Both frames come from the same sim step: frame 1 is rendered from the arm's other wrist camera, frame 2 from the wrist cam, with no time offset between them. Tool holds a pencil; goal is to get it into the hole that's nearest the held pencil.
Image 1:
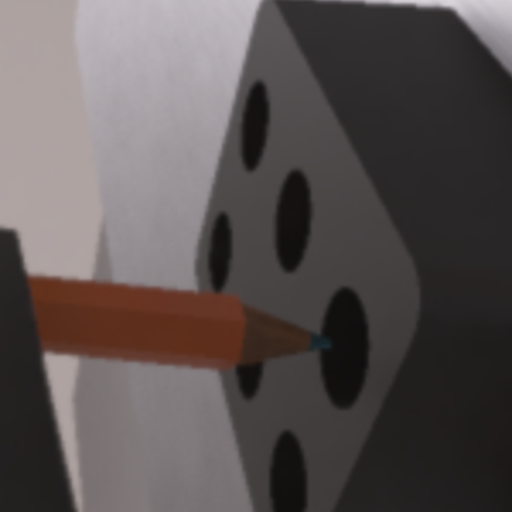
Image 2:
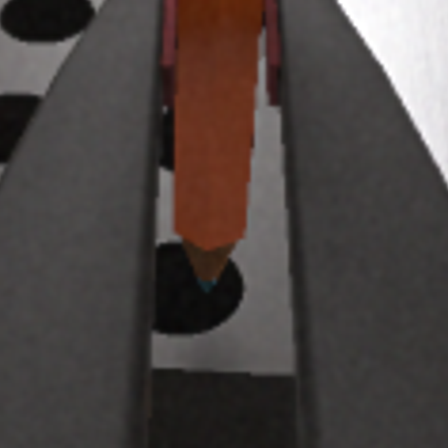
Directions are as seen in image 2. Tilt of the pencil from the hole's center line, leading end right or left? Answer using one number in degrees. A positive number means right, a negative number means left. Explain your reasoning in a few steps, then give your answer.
Leading end at [206, 289]
30 mm back along its center line: [215, 129]
If it were straight, that would be at [203, 133]
The difference has a component of 11.2 px right
At about 8.17 px/mm, that's 11.2 / 8.17 = 1.4 mm
Its tail end leans asin(1.4 / 30) = 3° that way, so its leading end points left
Answer: -3

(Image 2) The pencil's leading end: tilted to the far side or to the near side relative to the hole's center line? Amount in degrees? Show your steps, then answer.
If it were straight, the pencil would be seen about 40° from end-on
It's seen about 41° from end-on
Its tail end leans 41 - 40 = 1° to the far side, so its leading end points to the near side
Answer: 1 degree to the near side

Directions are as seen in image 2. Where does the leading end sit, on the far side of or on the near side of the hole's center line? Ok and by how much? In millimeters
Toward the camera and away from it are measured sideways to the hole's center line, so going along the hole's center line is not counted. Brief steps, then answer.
Image 2: leading end at [206, 289], hole at [181, 286]
Image 1: leading end at [329, 343], hole at [342, 348]
Let g be the gap along the axis, d the offset away from image 2's camera, and s the offset to the right in image 2
s ≈ 3.6 mm
In image 2 it looks -0.5 mm out along the axis: 0.64 g + 0.77 d - 0.01 s = -0.5
In image 1 it looks 1.8 mm out along the axis: 0.92 g + 0.31 d - 0.22 s = 1.8
Solving: g = 4.2 mm, d = -4.1 mm
Answer: 4.1 mm to the near side

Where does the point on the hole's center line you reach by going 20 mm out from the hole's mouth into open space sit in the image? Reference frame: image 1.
[208, 341]

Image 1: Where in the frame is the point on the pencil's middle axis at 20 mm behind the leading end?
[190, 329]

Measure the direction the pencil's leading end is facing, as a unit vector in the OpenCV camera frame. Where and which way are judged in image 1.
[0.99, 0.10, 0.06]

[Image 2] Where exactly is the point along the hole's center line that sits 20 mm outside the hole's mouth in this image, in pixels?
[177, 190]

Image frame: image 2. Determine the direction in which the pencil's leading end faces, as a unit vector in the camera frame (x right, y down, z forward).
[-0.05, 0.83, 0.55]

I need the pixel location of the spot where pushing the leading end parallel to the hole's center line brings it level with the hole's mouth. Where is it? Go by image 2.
[207, 307]

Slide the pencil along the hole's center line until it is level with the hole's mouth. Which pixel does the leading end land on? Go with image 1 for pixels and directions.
[358, 344]
